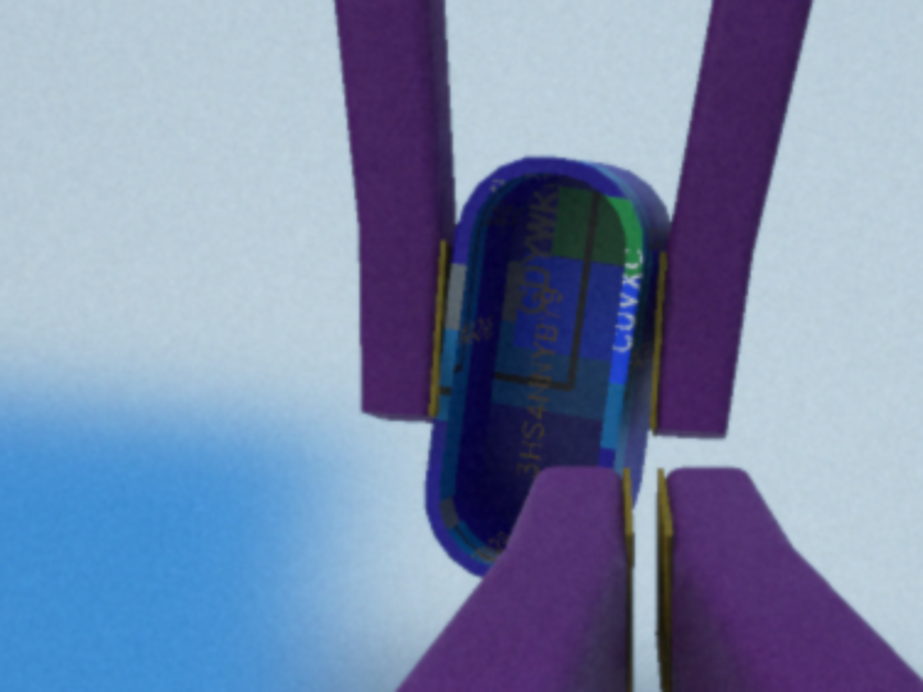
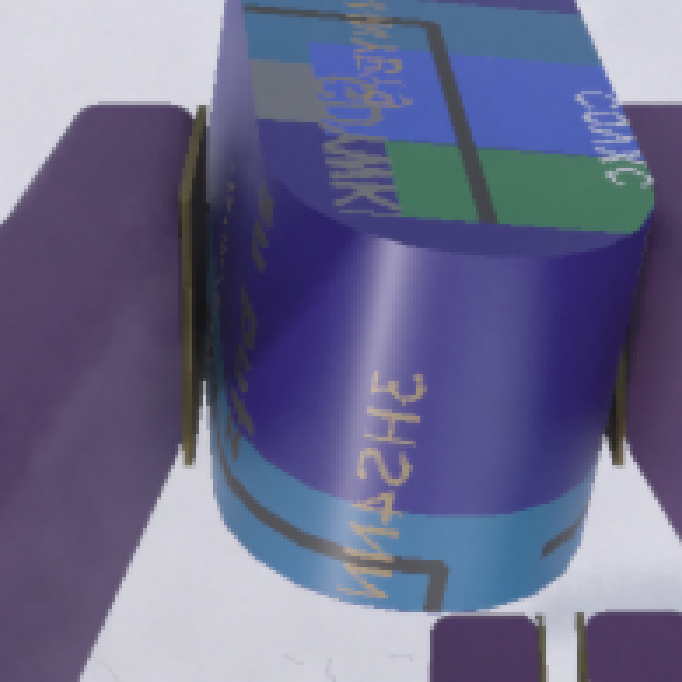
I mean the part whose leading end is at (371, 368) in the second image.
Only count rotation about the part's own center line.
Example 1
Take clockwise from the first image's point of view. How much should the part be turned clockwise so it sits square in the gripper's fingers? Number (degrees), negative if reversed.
-5
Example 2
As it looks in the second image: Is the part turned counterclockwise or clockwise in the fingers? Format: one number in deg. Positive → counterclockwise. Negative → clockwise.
+5
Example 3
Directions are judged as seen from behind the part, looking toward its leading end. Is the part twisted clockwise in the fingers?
no
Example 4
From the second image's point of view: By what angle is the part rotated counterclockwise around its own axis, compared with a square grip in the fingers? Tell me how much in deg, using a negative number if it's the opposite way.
+5
